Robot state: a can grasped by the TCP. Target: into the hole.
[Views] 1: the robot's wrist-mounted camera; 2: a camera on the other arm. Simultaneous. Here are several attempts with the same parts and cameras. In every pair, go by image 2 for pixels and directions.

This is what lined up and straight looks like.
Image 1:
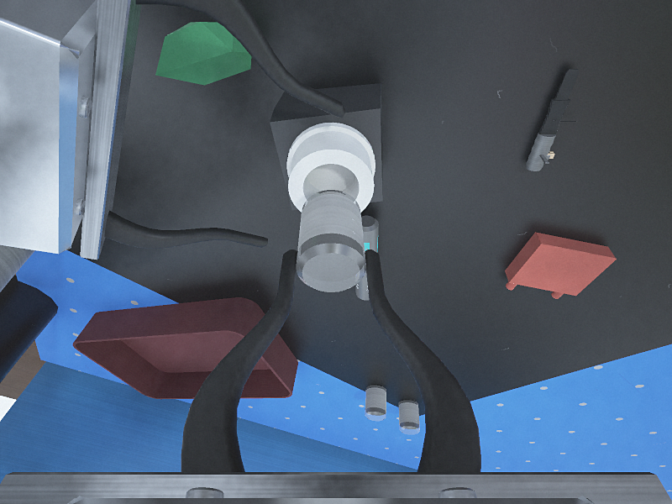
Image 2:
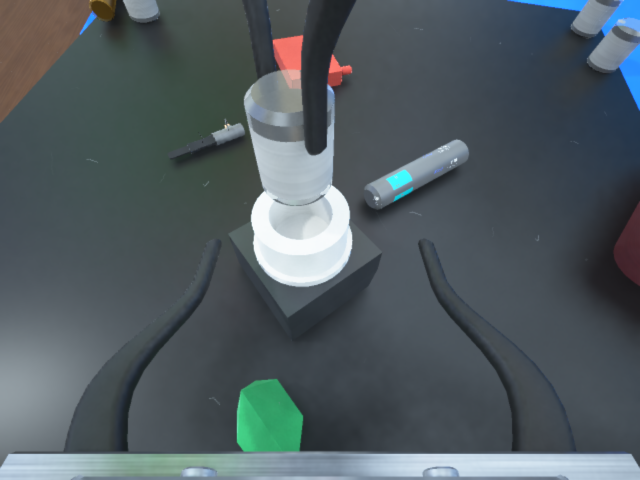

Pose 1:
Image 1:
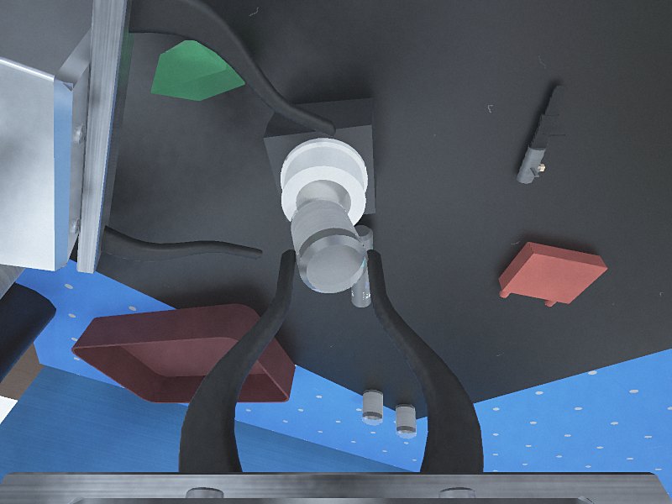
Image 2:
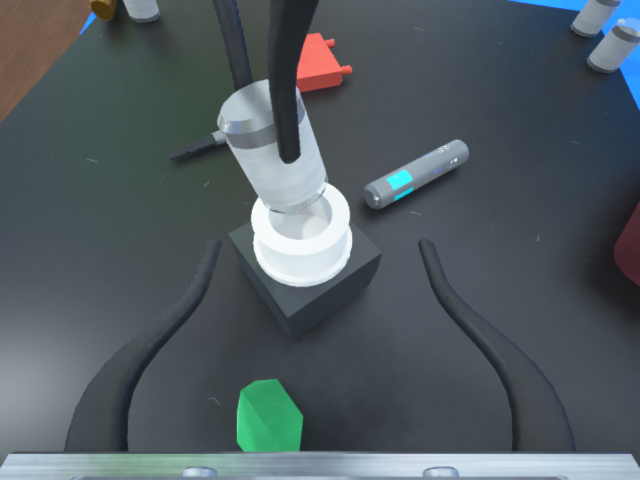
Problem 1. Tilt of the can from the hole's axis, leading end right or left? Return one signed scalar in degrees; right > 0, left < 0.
14.1
